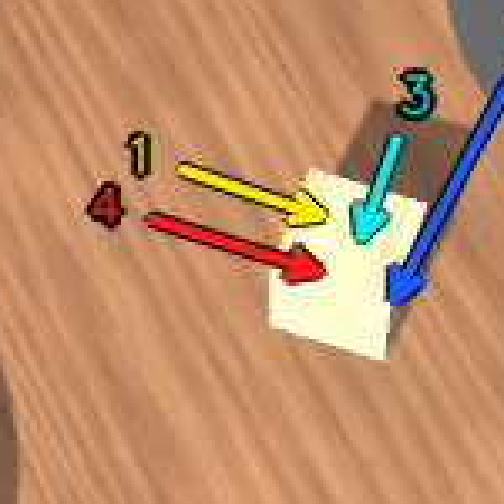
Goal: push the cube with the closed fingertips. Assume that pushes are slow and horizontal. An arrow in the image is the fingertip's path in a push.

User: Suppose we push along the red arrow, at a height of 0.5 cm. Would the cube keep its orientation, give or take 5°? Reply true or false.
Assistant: true
